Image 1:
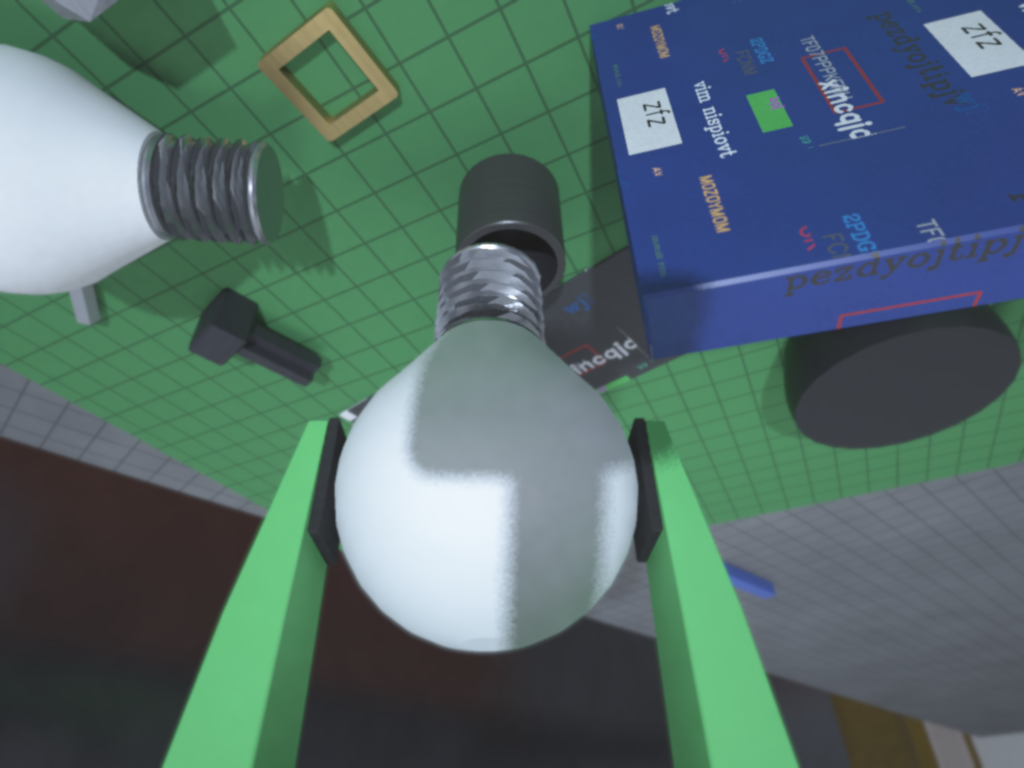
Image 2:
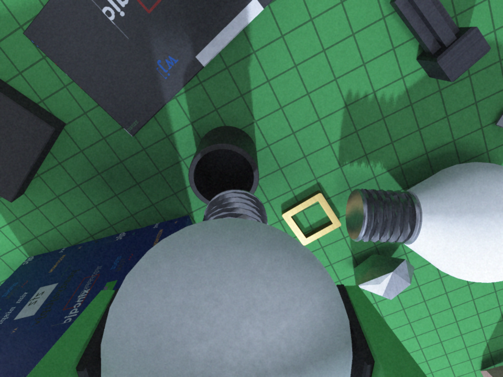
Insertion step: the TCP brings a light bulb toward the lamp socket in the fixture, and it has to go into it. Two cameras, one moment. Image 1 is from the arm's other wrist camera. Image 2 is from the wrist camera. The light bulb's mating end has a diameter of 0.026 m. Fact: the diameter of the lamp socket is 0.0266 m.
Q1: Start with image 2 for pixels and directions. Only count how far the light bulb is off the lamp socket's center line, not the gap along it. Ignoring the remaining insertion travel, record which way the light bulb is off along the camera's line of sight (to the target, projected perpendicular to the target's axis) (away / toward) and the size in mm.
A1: Away, 9.4 mm
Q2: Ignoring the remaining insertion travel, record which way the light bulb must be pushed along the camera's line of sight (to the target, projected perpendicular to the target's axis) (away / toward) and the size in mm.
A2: Toward, 9.4 mm
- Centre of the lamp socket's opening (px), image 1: (510, 267)
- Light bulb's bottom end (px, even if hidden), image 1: (490, 280)
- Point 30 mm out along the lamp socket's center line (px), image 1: (511, 348)
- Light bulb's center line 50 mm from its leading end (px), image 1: (488, 450)
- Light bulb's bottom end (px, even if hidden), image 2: (235, 216)
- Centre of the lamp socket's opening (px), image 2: (223, 177)
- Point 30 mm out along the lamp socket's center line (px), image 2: (218, 210)
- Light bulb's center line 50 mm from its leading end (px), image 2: (231, 307)
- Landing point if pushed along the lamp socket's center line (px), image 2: (236, 198)
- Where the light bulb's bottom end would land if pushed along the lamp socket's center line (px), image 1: (490, 238)
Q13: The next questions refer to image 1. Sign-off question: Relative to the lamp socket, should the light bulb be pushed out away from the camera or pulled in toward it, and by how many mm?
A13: Out away from the camera, 10.2 mm
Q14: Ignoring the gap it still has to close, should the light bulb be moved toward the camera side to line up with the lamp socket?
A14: No
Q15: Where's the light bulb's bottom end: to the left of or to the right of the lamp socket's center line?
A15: Left
